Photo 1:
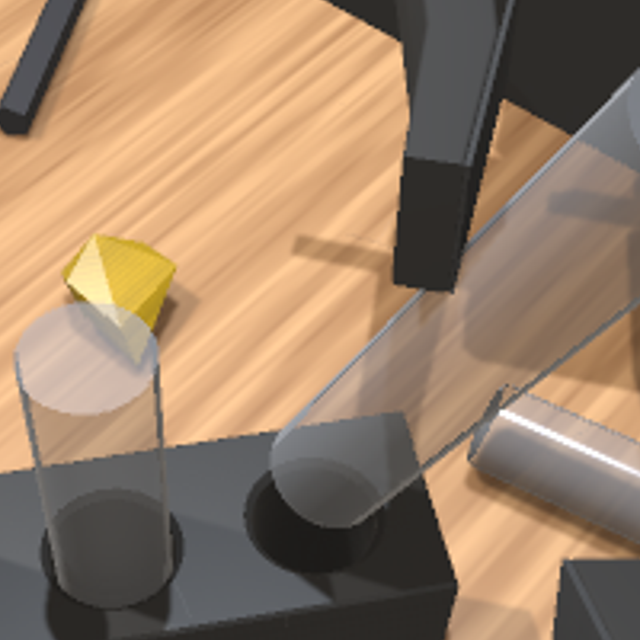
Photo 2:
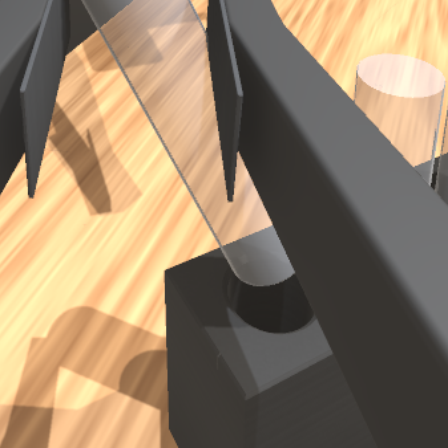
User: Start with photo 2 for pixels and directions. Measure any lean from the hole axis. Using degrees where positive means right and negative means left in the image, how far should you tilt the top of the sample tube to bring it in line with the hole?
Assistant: 24°

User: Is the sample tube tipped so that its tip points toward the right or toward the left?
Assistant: Its tip points toward the right.

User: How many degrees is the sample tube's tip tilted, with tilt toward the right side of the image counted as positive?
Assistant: 24°
